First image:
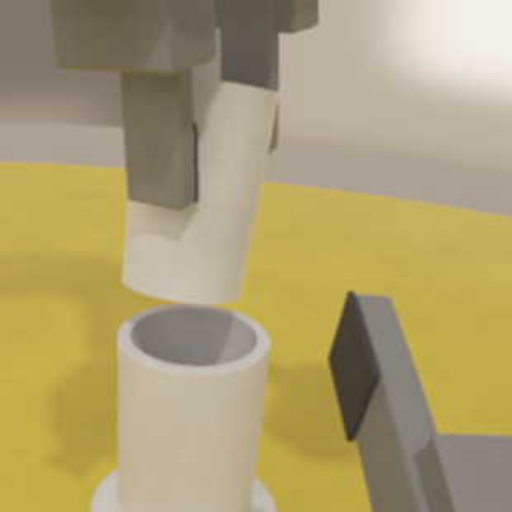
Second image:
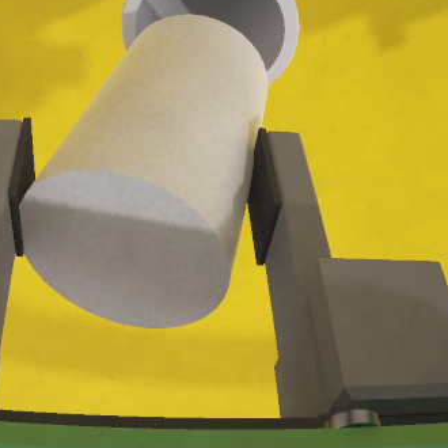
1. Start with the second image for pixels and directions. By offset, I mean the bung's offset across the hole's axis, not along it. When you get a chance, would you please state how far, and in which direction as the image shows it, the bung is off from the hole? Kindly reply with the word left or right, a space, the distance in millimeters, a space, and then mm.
left 2.1 mm
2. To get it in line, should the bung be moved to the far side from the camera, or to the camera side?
To the camera side, 4.5 mm.
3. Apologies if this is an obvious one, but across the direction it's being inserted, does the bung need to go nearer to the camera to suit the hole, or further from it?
nearer
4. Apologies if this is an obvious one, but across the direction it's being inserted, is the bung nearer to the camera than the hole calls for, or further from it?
further
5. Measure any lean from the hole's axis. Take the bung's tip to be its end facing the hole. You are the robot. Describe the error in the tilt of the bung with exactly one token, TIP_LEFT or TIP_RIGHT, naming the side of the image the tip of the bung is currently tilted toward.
TIP_RIGHT
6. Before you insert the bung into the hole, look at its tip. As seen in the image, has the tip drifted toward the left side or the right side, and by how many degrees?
The right side, 11 degrees
